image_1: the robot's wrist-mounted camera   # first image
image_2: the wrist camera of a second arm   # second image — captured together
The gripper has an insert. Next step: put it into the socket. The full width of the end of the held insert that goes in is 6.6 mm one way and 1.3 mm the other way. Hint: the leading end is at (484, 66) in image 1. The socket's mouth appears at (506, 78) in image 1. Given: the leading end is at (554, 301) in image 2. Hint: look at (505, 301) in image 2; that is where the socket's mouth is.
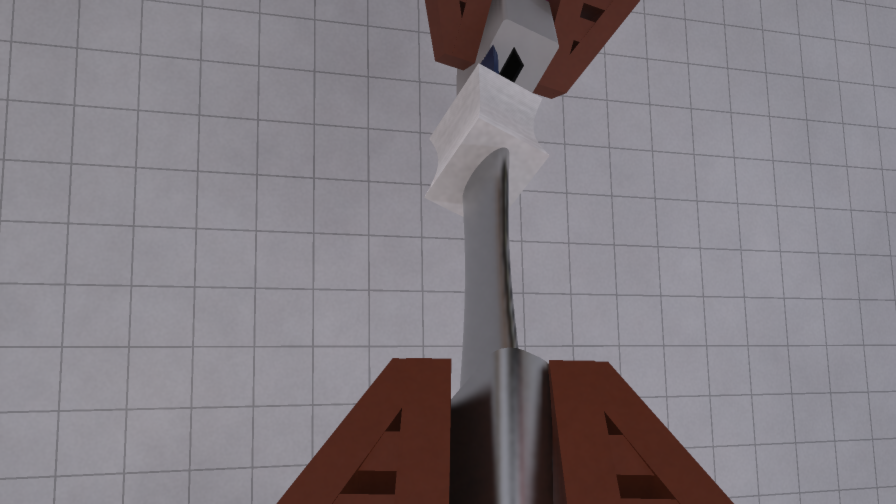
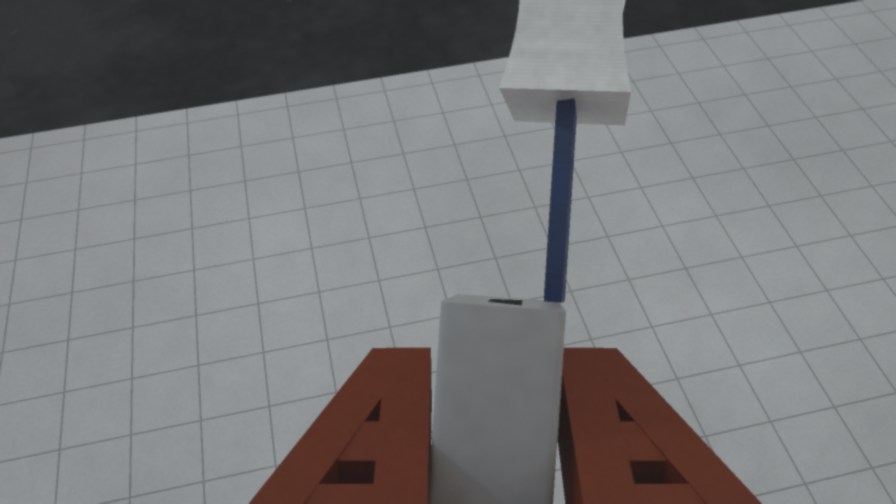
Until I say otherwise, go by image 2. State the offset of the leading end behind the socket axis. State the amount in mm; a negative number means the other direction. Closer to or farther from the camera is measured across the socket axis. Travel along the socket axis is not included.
-0.3

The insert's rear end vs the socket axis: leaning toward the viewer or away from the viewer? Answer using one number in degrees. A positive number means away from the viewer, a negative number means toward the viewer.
2

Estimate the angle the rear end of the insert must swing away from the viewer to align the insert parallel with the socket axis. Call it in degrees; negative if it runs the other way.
-2

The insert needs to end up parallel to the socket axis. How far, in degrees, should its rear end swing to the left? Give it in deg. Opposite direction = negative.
0

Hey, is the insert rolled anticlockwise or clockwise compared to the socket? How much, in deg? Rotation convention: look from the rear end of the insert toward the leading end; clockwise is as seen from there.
Clockwise, 5 degrees

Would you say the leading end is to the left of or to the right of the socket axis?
Right

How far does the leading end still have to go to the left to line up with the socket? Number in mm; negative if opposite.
3.5
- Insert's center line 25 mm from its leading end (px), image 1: (485, 169)
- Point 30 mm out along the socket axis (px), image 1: (517, 202)
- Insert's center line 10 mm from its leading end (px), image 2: (563, 162)
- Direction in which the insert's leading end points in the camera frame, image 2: [-0.07, 1.00, -0.04]
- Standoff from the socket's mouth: 0.2 mm
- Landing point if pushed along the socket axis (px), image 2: (554, 305)
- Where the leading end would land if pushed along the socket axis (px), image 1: (484, 65)
